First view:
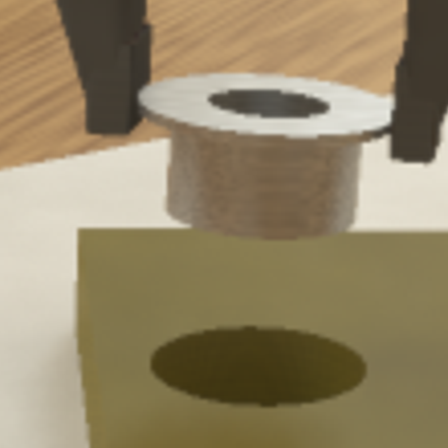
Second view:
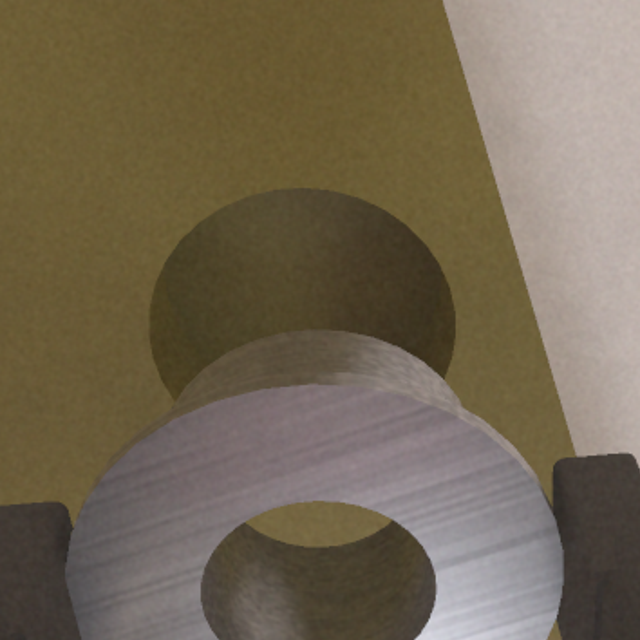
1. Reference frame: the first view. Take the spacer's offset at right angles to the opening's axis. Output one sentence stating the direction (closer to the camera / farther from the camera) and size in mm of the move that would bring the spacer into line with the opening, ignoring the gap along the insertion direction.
Move it 2 mm closer to the camera.
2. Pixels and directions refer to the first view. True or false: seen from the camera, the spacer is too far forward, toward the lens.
False
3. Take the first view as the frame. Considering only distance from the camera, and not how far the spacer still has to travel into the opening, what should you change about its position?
Move it closer to the camera
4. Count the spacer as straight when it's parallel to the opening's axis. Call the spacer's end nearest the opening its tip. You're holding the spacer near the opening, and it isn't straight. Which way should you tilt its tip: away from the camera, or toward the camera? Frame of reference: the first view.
away
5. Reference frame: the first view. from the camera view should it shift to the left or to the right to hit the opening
to the right
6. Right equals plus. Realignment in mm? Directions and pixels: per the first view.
1 mm
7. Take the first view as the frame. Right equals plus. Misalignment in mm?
-1 mm
